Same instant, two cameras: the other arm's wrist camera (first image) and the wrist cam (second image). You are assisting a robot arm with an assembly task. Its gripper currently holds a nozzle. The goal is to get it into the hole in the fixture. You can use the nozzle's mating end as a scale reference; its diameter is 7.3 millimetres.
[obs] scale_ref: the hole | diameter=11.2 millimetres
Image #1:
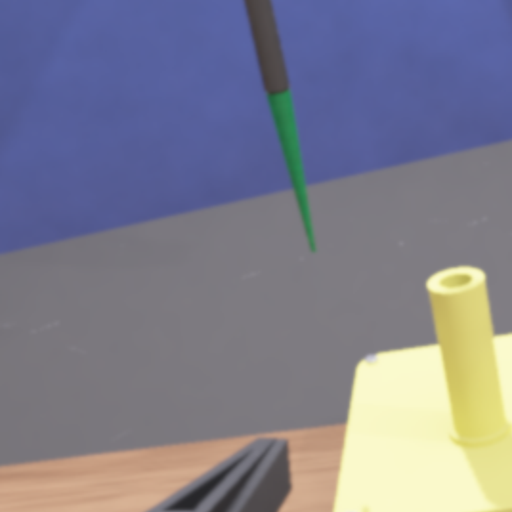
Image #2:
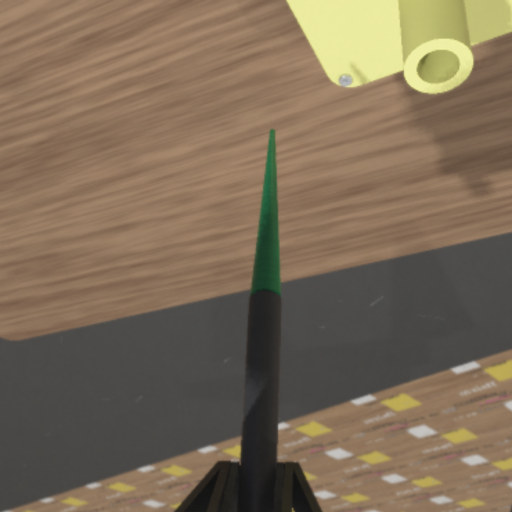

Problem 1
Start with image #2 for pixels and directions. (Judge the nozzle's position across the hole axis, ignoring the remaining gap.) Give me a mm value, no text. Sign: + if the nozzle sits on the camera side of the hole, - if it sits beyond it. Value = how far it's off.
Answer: -6

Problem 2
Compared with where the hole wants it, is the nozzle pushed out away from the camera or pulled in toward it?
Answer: Pushed out

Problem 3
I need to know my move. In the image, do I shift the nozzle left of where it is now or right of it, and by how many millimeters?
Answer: Right of it, 44 mm

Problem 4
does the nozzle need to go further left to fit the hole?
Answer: no

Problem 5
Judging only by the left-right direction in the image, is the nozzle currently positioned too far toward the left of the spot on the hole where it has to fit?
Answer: Yes
